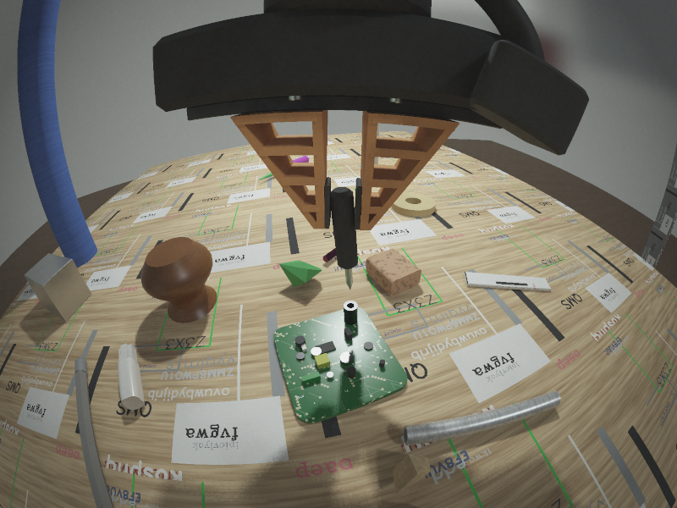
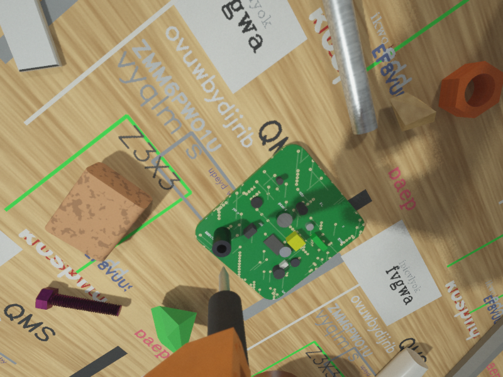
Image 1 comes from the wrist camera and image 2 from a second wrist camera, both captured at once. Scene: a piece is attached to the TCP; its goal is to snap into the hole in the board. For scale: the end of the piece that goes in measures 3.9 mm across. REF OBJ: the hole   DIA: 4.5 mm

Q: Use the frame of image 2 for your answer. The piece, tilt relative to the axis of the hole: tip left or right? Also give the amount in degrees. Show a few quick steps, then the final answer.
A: Tip at x=223, y=266
30 mm back along its center line: x=226, y=328
If it were straight, that would be at x=221, y=326
The difference has a component of 4.8 px right
At about 3.42 px/mm, that's 4.8 / 3.42 = 1.4 mm
Its tail end leans asin(1.4 / 30) = 3° that way, so its tip points left
Answer: 3° left
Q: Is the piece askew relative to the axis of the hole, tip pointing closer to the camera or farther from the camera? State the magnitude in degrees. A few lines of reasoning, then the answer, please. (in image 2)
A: If it were straight, the piece would be seen about 34° from end-on
It's seen about 36° from end-on
Its tail end leans 36 - 34 = 2° farther from the camera, so its tip points closer to the camera
Answer: 2° closer
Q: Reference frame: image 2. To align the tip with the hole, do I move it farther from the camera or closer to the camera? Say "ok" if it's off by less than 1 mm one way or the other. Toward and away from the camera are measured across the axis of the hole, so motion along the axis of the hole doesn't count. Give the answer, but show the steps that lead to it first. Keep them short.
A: Image 2: tip at x=223, y=266, hole at x=221, y=248
Image 1: tip at x=350, y=289, hole at x=350, y=305
Let g be the gap along the axis, d the offset away from image 2's camera, and s the offset to the right in image 2
s ≈ 1.0 mm
In image 2 it looks 6.9 mm out along the axis: 0.51 g + 0.86 d - 0.01 s = 6.9
In image 1 it looks 0.0 mm across the axis (right is positive): -0.91 d - 0.41 s = 0.0
Solving: g = 14.3 mm, d = -0.5 mm
Answer: ok
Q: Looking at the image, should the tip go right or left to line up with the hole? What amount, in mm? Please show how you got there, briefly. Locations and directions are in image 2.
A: Tip at x=223, y=266, hole at x=221, y=248
Gap along the axis ≈ 14.2 mm
Pushed straight in, it lands at x=224, y=248
Its miss has a component of 2.4 px right
Scale that way ≈ 2.25 px/mm
Offset = 2.4 / 2.25 = 1.1 mm
Answer: 1.1 mm left
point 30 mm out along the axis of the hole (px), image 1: x=349, y=266
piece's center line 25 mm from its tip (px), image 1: x=346, y=254
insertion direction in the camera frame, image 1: [0.04, 0.85, 0.53]
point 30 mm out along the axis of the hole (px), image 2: x=219, y=294
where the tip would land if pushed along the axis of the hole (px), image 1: x=350, y=306
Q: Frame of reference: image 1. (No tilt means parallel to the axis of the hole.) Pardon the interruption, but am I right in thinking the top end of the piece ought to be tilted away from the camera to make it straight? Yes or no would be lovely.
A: Yes
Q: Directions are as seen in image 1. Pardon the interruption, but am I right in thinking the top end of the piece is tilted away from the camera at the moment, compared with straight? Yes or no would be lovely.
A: No
